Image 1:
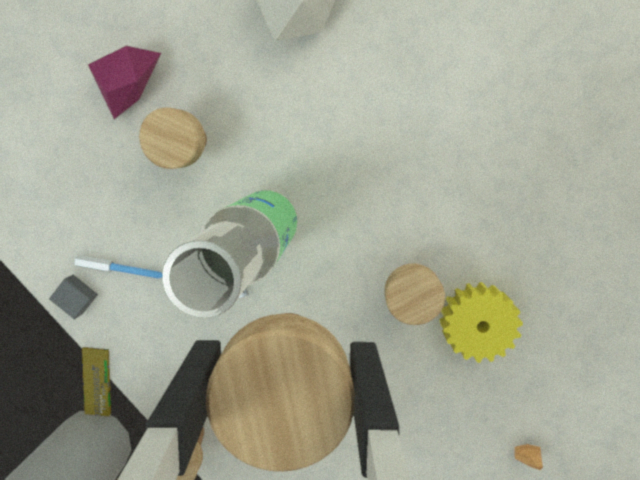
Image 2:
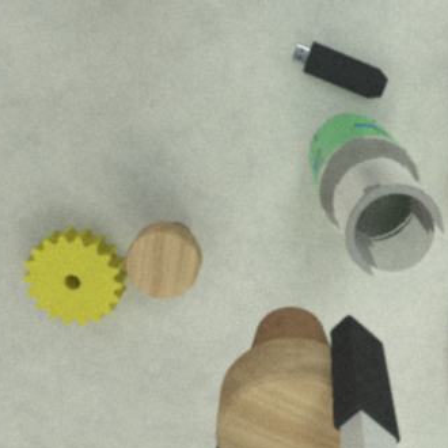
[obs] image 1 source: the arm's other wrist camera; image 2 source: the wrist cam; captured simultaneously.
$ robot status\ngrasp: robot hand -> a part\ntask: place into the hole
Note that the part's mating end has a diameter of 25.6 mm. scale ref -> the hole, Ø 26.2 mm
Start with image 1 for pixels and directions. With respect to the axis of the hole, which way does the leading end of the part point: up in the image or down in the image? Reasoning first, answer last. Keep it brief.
Leading end at (288, 342)
30 mm back along its center line: (283, 380)
If it were straight, that would be at (273, 388)
The difference has a component of 8.0 px up in the image
At about 3.44 px/mm, that's 8.0 / 3.44 = 2.3 mm
Its rear end leans asin(2.3 / 30) = 4° that way, so its leading end points down in the image
Final answer: down
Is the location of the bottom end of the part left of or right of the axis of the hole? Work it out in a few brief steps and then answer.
Leading end at (288, 342), hole at (201, 280)
Gap along the axis ≈ 31.8 mm
Pushed straight in, it lands at (299, 309)
Its miss has a component of 97.1 px right
Scale that way ≈ 2.5 px/mm
Offset = 97.1 / 2.5 = 38.8 mm
Final answer: right
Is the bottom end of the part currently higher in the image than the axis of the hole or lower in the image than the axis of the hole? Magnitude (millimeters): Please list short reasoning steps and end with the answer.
Leading end at (288, 342), hole at (201, 280)
Gap along the axis ≈ 31.8 mm
Pushed straight in, it lands at (299, 309)
Its miss has a component of 27.3 px down in the image
Scale that way ≈ 2.43 px/mm
Offset = 27.3 / 2.43 = 11.2 mm
Final answer: lower, 11.2 mm
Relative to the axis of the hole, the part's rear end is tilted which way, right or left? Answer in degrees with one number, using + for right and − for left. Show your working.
Leading end at (288, 342)
30 mm back along its center line: (283, 380)
If it were straight, that would be at (273, 388)
The difference has a component of 10.3 px right
At about 3.71 px/mm, that's 10.3 / 3.71 = 2.8 mm
Its rear end leans asin(2.8 / 30) = 5° that way, so its leading end points left
Final answer: +5
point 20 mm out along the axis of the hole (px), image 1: (183, 295)
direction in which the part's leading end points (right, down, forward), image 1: [-0.02, -0.12, 0.99]
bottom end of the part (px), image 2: (290, 336)
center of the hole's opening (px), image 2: (394, 233)
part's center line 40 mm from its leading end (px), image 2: (292, 427)
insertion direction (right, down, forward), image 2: [-0.05, -0.41, 0.91]
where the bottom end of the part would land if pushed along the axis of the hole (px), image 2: (288, 295)
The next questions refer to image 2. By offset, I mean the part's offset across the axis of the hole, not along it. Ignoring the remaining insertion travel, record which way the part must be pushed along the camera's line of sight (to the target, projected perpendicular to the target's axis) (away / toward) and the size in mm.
Toward, 11.4 mm
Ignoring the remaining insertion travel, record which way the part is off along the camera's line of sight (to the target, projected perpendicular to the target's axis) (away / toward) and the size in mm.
Away, 11.4 mm
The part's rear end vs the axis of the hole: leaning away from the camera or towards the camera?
away
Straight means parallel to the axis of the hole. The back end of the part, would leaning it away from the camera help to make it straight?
No
